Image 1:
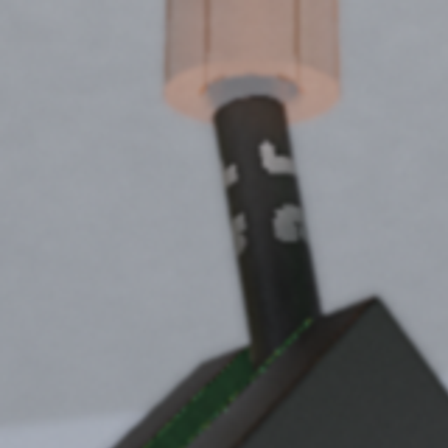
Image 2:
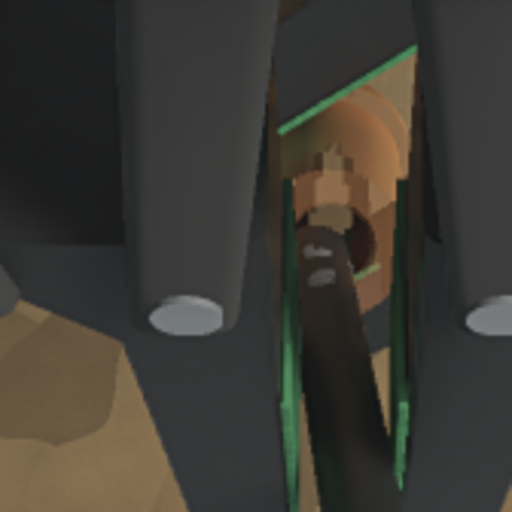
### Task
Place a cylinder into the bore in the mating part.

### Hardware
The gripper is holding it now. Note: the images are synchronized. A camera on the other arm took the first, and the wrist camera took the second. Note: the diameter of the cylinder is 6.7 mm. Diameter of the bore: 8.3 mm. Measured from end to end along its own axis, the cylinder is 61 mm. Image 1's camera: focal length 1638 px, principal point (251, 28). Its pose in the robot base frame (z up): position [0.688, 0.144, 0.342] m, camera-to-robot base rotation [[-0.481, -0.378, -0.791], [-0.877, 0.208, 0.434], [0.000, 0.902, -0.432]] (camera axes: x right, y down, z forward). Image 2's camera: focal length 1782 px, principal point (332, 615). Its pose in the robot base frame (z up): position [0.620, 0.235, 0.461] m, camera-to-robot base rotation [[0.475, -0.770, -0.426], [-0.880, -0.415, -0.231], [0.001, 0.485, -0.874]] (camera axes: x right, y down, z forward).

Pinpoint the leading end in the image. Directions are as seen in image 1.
(248, 109)
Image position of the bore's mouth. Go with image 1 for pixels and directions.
(252, 95)
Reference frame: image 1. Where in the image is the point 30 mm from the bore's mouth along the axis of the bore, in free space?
(251, 439)
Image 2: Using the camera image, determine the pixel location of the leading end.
(315, 253)
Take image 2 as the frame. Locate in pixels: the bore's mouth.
(330, 246)
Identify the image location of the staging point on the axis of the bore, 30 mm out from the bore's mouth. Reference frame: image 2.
(327, 352)
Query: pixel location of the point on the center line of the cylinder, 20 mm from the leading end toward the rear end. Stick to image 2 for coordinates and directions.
(332, 347)
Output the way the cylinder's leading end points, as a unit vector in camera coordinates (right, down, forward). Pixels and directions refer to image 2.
[-0.09, -0.60, 0.80]
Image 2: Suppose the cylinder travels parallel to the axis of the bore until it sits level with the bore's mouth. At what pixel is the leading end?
(315, 252)
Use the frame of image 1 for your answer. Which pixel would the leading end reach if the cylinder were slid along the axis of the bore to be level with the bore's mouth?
(248, 102)
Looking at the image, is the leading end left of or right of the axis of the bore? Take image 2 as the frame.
left
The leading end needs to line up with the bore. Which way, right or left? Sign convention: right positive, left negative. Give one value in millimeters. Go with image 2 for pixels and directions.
1.5
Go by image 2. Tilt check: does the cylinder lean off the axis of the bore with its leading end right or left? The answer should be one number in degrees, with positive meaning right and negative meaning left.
-6
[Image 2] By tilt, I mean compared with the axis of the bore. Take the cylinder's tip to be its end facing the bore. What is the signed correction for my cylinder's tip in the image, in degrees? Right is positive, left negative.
6°
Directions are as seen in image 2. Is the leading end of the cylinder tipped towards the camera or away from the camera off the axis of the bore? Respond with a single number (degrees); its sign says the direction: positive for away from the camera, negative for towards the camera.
-7
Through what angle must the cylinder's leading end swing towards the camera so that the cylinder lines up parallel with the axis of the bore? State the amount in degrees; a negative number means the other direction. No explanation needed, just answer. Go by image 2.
-7
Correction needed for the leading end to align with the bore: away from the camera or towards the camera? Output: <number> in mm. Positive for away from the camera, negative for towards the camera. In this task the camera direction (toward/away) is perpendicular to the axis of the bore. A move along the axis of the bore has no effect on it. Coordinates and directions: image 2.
-0.7
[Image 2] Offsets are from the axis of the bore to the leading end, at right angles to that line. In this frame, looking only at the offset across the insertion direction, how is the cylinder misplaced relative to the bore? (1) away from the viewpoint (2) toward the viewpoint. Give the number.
1
